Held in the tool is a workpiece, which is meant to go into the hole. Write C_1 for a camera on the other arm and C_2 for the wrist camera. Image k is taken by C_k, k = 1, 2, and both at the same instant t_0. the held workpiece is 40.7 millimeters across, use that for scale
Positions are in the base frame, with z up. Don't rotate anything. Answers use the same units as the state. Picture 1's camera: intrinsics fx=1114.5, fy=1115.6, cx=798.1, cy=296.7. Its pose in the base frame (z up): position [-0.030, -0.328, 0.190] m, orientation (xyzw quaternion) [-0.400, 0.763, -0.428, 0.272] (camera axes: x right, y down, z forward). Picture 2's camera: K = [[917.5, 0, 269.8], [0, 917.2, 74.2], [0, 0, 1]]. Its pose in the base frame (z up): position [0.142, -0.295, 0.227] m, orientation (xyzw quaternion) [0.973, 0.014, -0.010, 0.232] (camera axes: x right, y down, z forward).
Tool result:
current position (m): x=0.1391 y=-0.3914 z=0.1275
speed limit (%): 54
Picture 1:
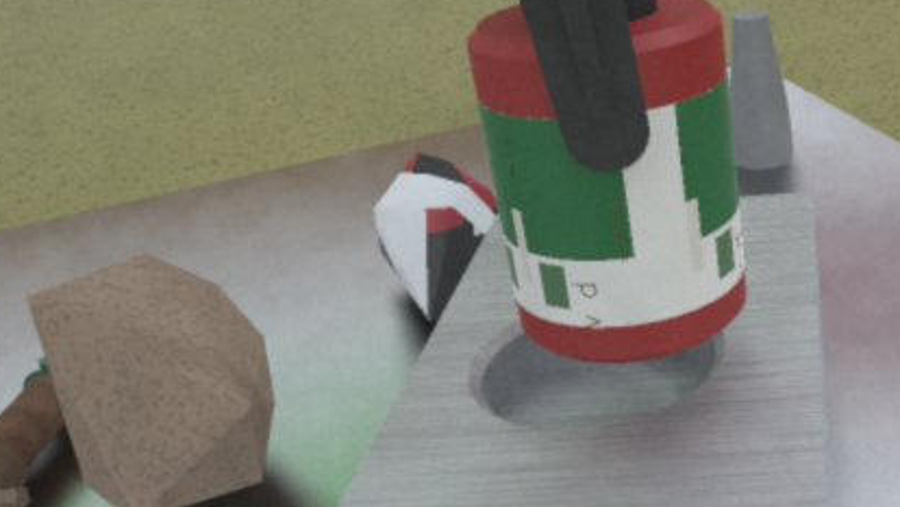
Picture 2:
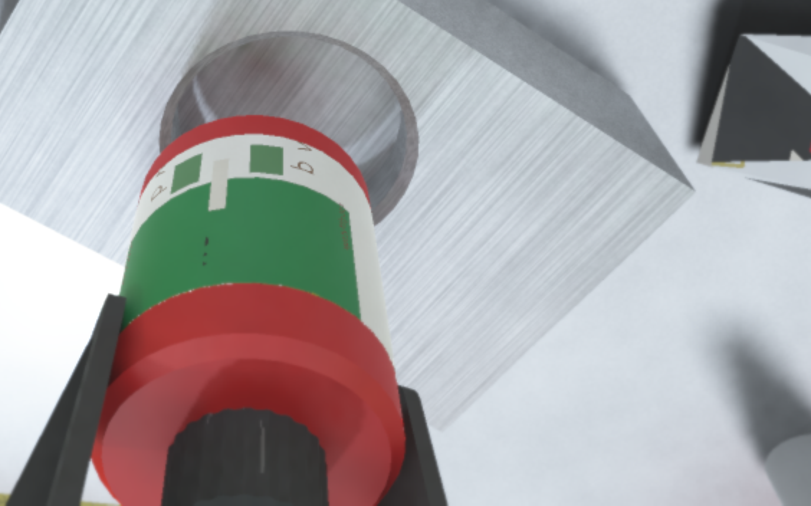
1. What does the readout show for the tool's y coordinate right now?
-0.3914
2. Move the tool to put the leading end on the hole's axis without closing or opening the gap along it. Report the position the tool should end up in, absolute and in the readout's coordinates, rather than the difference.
x=0.1448 y=-0.3848 z=0.1275
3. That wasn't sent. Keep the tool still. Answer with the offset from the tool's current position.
x=0.0000 y=0.0000 z=0.0000
